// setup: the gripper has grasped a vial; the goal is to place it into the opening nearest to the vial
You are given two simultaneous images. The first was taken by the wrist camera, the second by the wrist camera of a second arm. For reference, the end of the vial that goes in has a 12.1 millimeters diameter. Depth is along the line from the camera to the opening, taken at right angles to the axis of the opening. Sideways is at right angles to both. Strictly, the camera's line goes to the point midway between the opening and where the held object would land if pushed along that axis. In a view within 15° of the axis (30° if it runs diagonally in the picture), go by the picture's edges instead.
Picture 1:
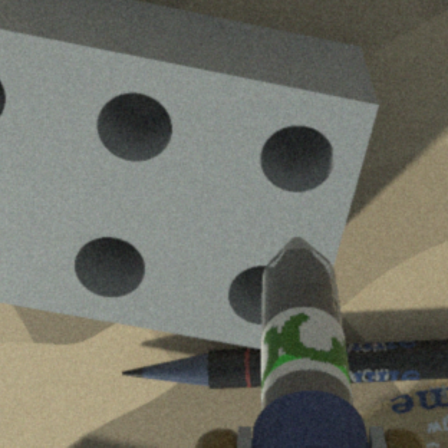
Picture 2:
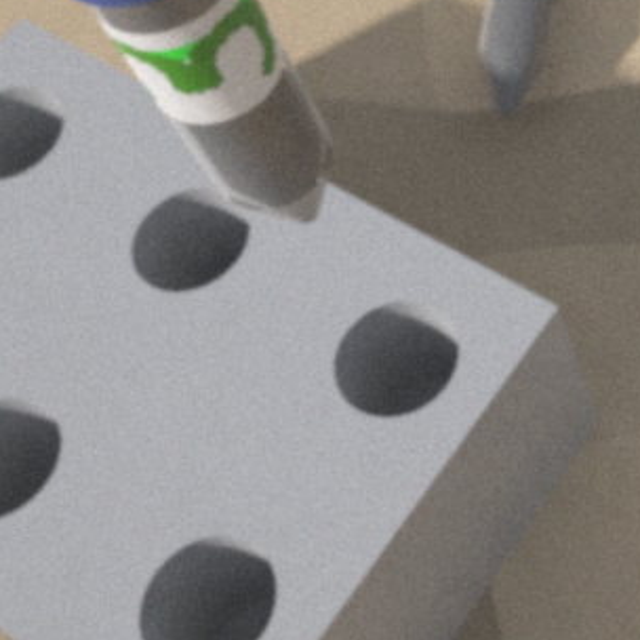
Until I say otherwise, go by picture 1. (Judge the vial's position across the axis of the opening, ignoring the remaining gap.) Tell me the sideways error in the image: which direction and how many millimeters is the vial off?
Left, 1.1 mm
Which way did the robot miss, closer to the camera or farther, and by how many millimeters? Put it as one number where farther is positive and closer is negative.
-0.9 mm
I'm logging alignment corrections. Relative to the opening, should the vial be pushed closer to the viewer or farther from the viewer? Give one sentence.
It should be pushed farther from the viewer.
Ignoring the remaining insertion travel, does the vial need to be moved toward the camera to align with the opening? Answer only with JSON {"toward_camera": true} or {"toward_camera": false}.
{"toward_camera": false}
